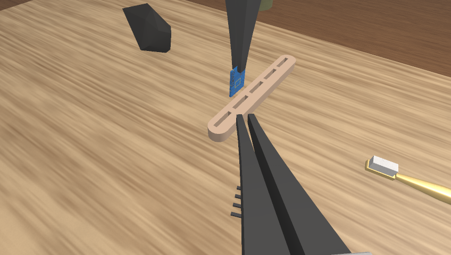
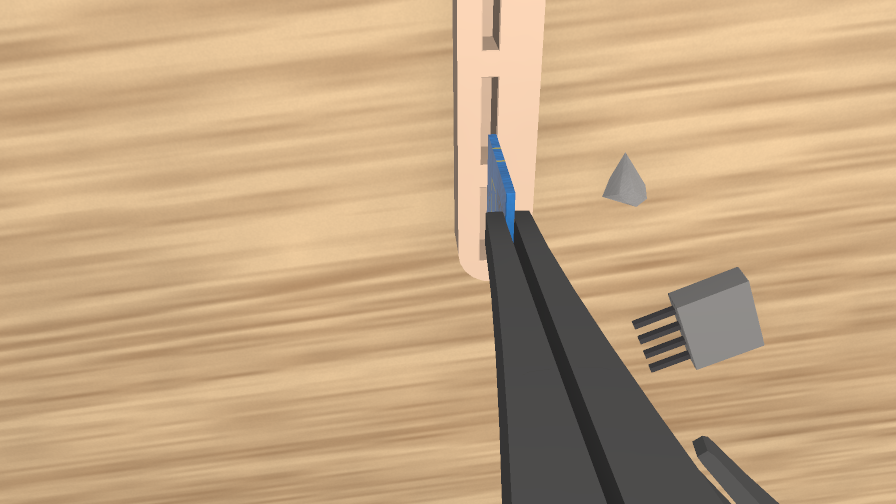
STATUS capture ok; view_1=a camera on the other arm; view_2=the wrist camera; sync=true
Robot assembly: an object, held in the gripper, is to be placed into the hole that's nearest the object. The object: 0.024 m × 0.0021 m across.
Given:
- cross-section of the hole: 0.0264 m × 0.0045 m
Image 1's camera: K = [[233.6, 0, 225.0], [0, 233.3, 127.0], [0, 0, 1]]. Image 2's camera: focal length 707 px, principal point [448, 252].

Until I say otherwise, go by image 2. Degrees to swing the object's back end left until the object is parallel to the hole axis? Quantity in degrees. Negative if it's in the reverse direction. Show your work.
Leading end at [491, 175]
10 mm back along its center line: [496, 193]
If it were straight, that would be at [496, 193]
The difference has a component of 0.2 px left
At about 3.95 px/mm, that's 0.2 / 3.95 = 0.1 mm
Its back end leans asin(0.1 / 10) = 1° that way, so its leading end points right
Answer: -1

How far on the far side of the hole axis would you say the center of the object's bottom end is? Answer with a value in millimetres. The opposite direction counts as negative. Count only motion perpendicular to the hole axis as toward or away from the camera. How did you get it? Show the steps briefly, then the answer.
Image 2: leading end at [491, 175], hole at [489, 122]
Image 1: leading end at [236, 91], hole at [240, 101]
Let g be the gap along the axis, d the offset away from image 2's camera, and s the offset to the right in image 2
s ≈ -3.7 mm
In image 2 it looks 13.3 mm out along the axis: 0.41 g + 0.91 d + 0.02 s = 13.3
In image 1 it looks 10.7 mm out along the axis: 0.74 g - 0.66 d - 0.17 s = 10.7
Solving: g = 19.1 mm, d = 6.1 mm
Answer: 6.1

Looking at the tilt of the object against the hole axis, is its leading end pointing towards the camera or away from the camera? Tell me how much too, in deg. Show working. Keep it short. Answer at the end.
Leading end at [491, 175]
10 mm back along its center line: [496, 193]
If it were straight, that would be at [496, 193]
The difference has a component of 0.0 px towards the camera
At about 3.42 px/mm, that's 0.0 / 3.42 = 0.0 mm
Its back end leans asin(0.0 / 10) = 0° that way
Answer: 0 deg
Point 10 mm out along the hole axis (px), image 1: [241, 95]
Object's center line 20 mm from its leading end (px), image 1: [237, 76]
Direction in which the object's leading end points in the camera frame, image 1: [-0.02, 0.66, 0.75]
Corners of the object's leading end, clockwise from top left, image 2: [488, 134], [496, 133], [494, 214], [486, 214]
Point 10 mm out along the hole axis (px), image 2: [493, 137]
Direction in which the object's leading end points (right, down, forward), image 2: [-0.08, -0.55, 0.83]
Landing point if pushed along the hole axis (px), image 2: [482, 145]
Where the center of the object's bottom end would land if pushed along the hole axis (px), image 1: [235, 104]

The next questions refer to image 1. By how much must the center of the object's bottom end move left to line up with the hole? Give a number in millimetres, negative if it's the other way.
-5.1

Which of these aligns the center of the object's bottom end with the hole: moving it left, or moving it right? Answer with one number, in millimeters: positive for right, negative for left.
5.1
